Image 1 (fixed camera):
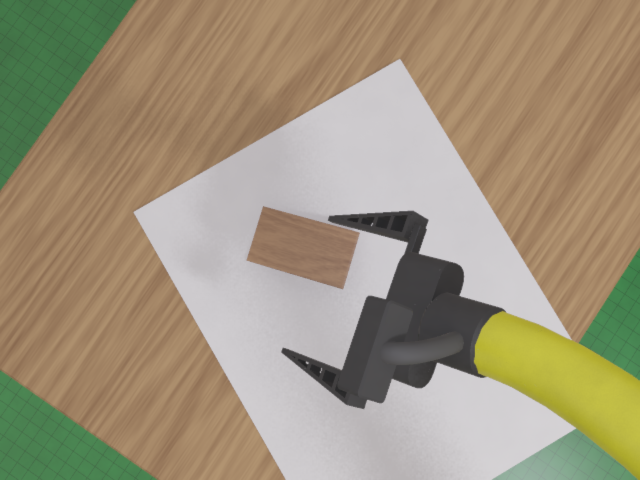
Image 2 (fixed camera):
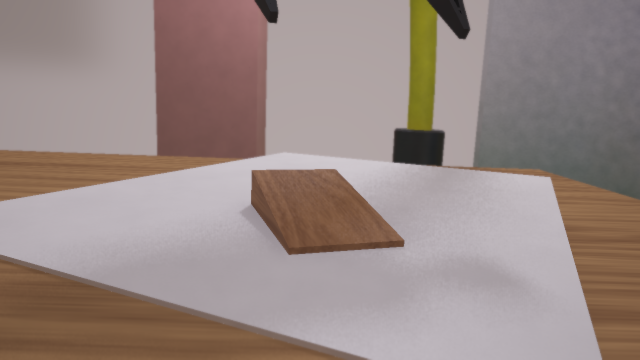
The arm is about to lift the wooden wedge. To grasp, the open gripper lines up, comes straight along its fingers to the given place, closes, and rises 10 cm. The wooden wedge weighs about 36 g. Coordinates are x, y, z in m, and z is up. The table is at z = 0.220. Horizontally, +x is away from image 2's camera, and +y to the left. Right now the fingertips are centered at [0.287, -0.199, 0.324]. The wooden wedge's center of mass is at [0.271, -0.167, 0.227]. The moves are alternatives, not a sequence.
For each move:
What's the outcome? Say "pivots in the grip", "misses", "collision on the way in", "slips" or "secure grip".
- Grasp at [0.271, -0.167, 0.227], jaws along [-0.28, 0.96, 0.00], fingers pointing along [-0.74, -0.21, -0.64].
secure grip
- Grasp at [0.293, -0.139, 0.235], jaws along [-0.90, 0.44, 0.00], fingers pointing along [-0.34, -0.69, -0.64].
slips
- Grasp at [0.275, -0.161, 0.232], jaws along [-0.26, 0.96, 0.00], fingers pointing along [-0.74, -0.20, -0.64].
secure grip
